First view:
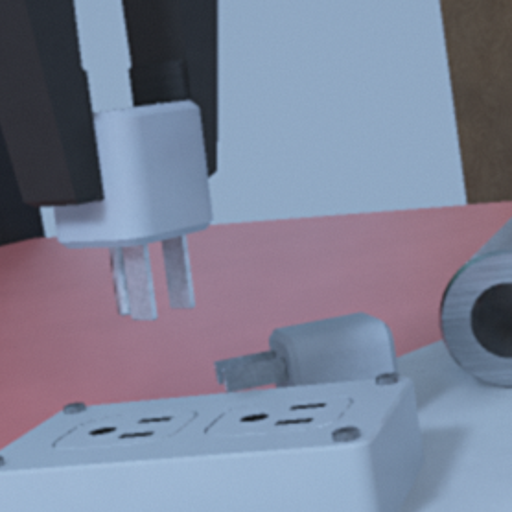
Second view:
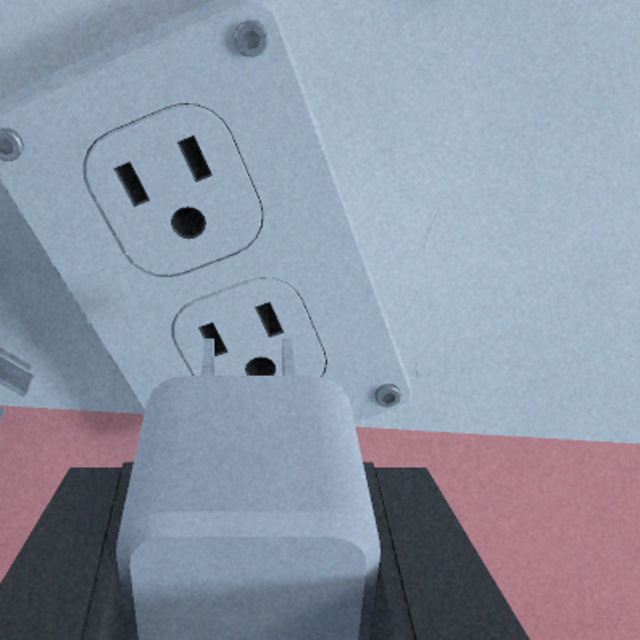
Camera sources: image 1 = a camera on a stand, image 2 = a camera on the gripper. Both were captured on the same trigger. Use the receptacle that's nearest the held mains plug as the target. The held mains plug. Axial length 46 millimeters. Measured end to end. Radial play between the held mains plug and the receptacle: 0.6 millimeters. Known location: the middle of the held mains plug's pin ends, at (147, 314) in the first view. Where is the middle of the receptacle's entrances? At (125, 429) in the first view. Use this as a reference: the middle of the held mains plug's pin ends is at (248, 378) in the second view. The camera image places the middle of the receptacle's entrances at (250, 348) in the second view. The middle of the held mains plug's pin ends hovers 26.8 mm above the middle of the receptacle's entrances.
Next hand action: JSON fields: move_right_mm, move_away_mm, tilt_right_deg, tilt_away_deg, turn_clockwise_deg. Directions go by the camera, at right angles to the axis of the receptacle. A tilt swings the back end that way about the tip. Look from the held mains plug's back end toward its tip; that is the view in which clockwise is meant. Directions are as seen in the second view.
{"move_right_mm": 0.6, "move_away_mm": 12.3, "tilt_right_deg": 1, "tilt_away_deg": 2, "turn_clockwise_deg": -22}
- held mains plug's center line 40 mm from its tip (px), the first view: (123, 134)
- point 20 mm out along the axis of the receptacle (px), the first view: (110, 345)
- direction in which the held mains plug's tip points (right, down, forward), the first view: [0.13, 0.98, 0.17]
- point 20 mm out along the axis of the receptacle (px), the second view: (252, 409)
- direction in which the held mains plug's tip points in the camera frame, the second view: [0.00, -0.48, 0.88]
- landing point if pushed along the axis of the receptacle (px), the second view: (245, 298)
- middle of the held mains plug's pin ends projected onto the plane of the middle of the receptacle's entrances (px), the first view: (167, 429)
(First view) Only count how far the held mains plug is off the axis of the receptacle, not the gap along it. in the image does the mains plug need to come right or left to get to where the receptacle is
left
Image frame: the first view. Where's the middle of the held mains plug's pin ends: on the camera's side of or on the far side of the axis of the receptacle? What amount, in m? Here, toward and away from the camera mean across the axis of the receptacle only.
camera's side, 0.0080 m
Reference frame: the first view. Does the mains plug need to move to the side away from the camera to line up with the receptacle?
Yes
